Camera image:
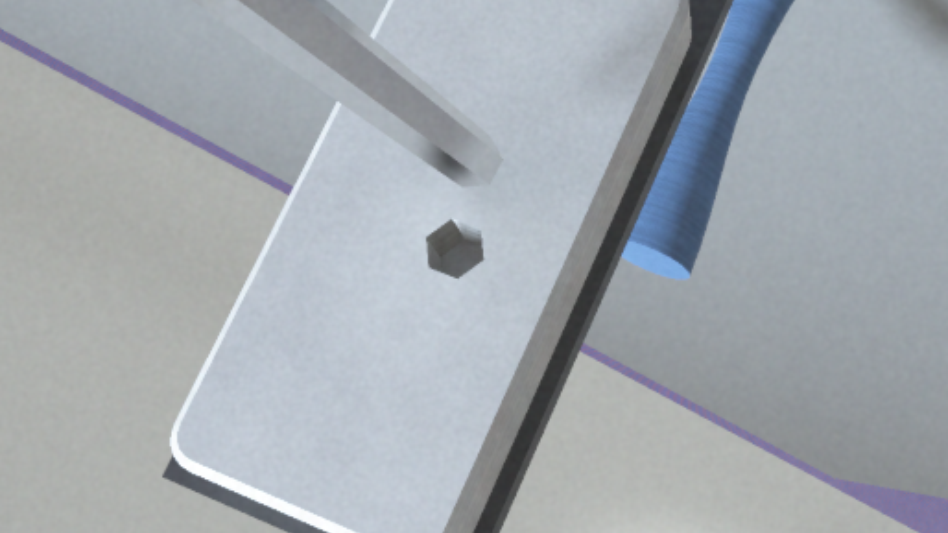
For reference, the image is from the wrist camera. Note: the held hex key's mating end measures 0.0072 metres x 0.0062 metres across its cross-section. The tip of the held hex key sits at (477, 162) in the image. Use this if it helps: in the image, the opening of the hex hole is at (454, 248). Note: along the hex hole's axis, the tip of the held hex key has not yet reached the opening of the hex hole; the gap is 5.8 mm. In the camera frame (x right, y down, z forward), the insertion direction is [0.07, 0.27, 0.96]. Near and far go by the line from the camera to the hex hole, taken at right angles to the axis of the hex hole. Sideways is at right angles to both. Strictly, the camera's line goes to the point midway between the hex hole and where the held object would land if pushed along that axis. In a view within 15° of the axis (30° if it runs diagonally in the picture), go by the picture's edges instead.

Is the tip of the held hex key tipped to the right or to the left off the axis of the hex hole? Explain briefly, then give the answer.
Tip at (477, 162)
30 mm back along its center line: (368, 80)
If it were straight, that would be at (422, 54)
The difference has a component of 59.5 px to the left
At about 9.94 px/mm, that's 59.5 / 9.94 = 6.0 mm
Its rear end leans asin(6.0 / 30) = 12° that way, so its tip points to the right
Answer: Right
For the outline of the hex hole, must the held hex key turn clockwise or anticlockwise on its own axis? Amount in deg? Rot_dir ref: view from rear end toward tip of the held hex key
Clockwise, 23 degrees
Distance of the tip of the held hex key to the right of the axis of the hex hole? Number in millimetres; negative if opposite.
7.7
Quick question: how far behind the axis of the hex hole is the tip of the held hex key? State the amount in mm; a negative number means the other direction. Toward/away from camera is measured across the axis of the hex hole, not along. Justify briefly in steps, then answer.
Tip at (477, 162), hex hole at (454, 248)
Gap along the axis ≈ 5.8 mm
Pushed straight in, it lands at (485, 179)
Its miss has a component of 45.1 px away from the viewer
Scale that way ≈ 7.46 px/mm
Offset = 45.1 / 7.46 = 6.0 mm
Answer: 6.0
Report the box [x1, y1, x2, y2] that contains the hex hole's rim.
[426, 219, 483, 277]
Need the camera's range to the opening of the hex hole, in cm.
17.1 cm
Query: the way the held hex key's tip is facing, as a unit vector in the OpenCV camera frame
[0.25, 0.18, 0.95]
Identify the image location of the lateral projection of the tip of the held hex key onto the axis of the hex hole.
(445, 233)
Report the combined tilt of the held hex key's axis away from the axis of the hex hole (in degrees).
12 degrees
